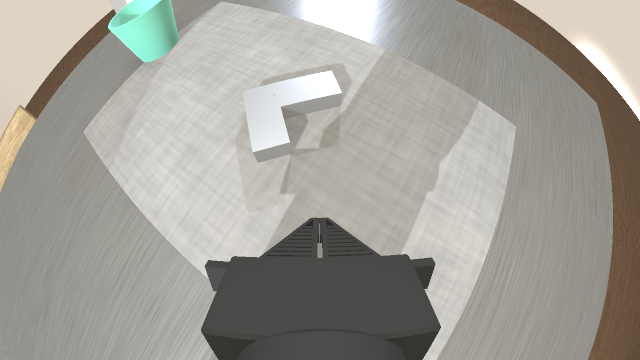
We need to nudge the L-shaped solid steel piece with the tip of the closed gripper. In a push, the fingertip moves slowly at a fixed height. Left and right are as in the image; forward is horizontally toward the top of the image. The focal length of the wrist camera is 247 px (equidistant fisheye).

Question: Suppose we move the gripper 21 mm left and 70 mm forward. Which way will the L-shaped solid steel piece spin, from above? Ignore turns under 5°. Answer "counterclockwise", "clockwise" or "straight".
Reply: straight

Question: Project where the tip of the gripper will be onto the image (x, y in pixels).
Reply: (291, 129)
